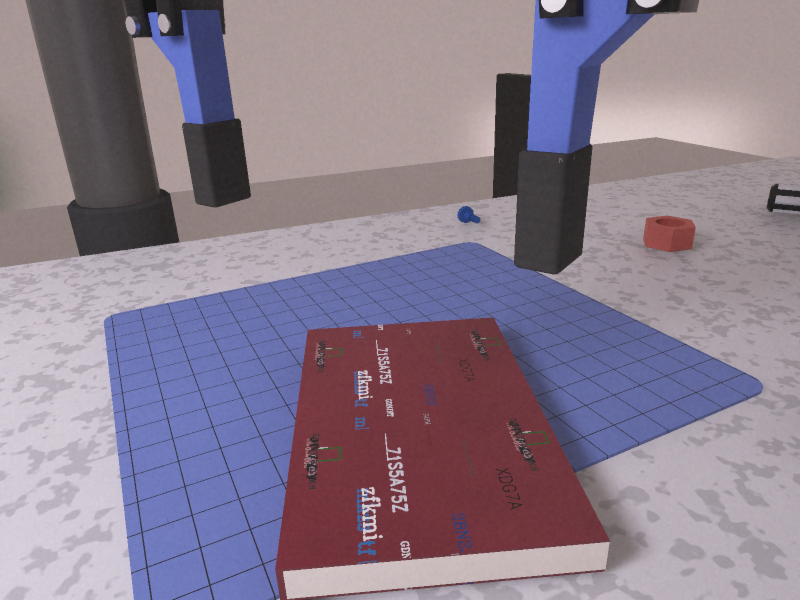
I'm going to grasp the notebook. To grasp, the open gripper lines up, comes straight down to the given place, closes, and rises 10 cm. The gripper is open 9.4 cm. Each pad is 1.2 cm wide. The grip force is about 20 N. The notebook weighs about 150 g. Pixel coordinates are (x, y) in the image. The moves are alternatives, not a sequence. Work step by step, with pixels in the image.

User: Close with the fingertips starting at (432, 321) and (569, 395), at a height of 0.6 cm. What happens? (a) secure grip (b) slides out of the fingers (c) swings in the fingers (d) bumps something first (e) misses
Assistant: Way in: clear.
The fingers overlap it by 0.7 cm from their tips.
They meet a corner or a slope.
That's too steep for friction to hold.
Answer: b

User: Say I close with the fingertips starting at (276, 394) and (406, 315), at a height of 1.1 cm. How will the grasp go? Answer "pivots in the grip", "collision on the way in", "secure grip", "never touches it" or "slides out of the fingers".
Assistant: Way in: clear.
The fingers overlap it by 0.2 cm from their tips.
They meet a corner or a slope.
That's too steep for friction to hold.
Answer: slides out of the fingers
